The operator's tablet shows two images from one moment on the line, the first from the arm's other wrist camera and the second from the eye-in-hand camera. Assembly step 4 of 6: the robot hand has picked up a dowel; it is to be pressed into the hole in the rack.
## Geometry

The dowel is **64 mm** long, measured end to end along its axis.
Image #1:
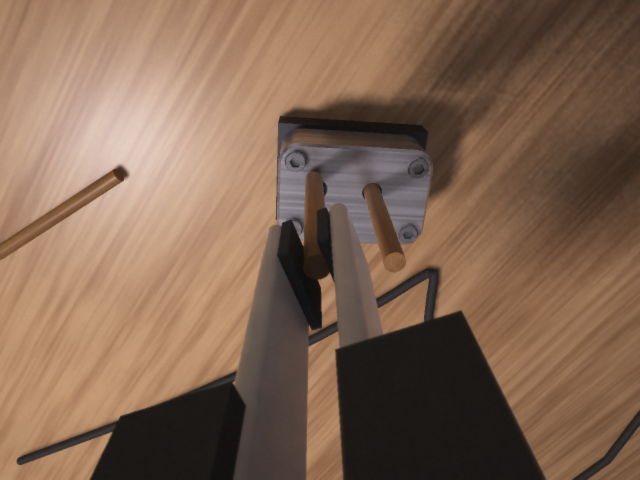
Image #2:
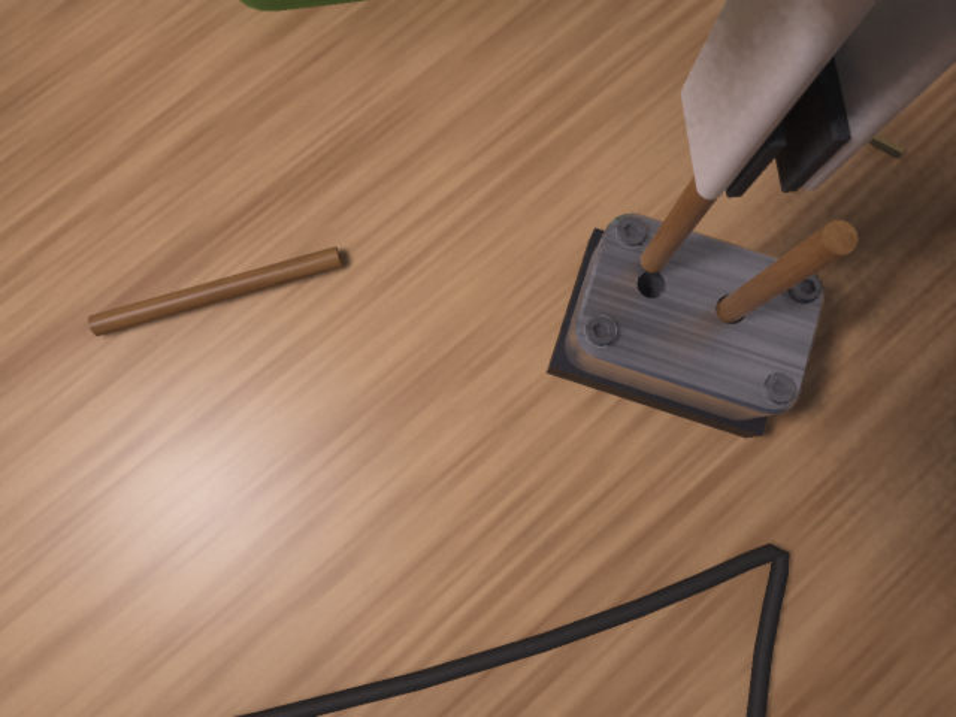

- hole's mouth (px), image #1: [317, 189]
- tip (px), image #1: [313, 179]
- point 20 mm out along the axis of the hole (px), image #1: [318, 213]
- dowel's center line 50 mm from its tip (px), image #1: [316, 240]
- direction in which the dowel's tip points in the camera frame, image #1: [-0.04, -0.39, 0.92]
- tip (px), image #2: [653, 260]
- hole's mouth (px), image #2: [651, 283]
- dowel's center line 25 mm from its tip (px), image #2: [688, 211]
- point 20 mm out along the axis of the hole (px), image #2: [677, 255]
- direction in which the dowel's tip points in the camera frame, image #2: [-0.03, 0.23, 0.97]
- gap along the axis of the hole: 2.5 mm
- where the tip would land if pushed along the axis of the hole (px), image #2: [650, 264]
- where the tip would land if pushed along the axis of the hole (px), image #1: [313, 177]
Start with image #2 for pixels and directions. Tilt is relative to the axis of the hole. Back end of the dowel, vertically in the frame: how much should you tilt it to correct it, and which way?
4°, down
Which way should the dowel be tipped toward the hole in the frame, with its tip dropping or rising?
rising
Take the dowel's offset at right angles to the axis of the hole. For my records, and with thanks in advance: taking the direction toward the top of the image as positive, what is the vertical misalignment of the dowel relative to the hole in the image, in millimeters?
+4.5 mm
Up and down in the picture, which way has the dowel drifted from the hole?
Up
